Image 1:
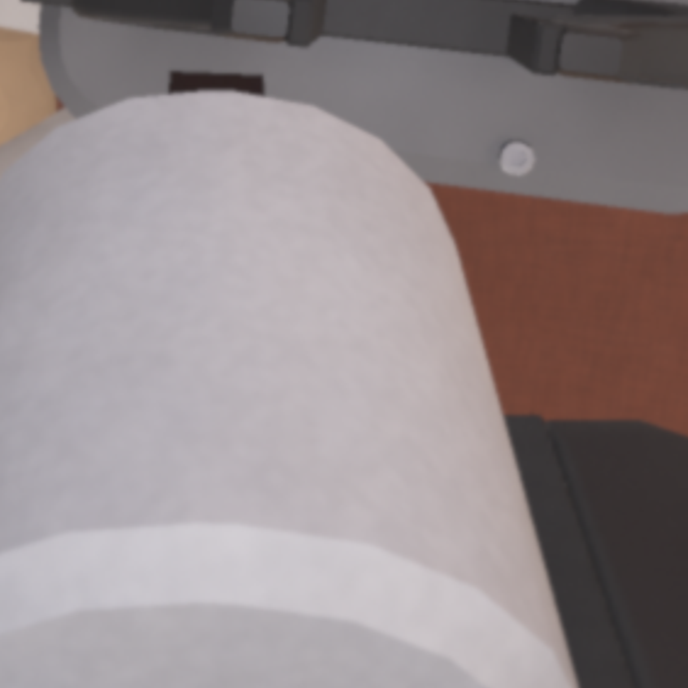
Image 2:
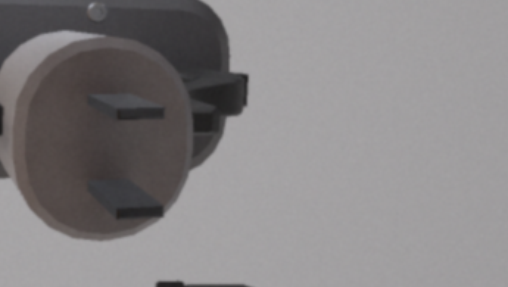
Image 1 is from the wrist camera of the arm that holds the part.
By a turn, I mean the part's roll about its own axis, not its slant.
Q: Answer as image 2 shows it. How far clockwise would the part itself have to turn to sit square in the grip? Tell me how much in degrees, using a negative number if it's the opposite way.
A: 2

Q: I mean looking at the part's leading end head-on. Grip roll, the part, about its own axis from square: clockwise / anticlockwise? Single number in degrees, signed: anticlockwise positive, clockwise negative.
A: 2

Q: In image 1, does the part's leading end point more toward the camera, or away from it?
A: away

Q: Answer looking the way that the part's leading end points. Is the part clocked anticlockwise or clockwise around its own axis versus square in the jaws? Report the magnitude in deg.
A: 2° clockwise

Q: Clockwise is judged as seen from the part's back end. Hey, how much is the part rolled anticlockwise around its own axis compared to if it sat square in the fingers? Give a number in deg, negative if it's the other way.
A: -2
